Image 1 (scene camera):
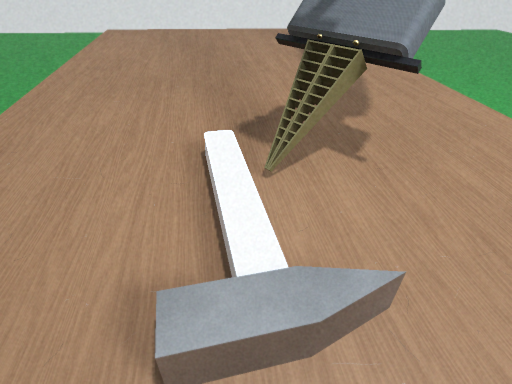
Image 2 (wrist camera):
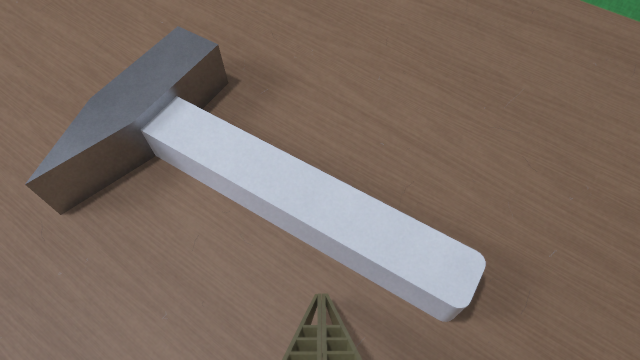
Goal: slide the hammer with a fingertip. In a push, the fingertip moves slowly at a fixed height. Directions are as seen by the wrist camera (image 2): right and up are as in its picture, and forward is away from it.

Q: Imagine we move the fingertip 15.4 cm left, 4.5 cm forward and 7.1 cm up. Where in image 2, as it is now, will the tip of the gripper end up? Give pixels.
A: (31, 141)

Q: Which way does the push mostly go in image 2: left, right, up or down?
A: left

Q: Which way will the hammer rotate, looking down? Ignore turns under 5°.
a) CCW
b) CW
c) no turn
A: b

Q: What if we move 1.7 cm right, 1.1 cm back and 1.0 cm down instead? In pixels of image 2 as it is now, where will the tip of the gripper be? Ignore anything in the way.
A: (365, 329)
